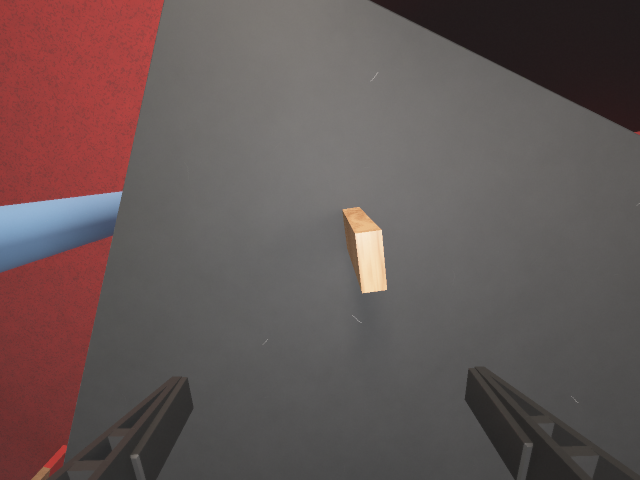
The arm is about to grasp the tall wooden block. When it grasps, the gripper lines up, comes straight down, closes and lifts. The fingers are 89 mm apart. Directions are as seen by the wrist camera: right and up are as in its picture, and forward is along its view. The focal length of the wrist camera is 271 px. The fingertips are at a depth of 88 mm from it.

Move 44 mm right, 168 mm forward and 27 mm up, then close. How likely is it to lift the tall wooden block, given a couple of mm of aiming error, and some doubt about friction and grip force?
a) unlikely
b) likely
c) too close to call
b

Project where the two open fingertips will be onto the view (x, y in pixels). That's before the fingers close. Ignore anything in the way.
(322, 263) and (416, 260)

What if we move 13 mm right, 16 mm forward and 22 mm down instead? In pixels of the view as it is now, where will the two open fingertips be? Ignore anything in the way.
(246, 424) and (477, 417)

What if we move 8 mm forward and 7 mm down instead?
(202, 397) and (453, 389)

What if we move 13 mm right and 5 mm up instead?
(229, 378) and (504, 369)

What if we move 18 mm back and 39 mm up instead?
(159, 280) and (502, 267)
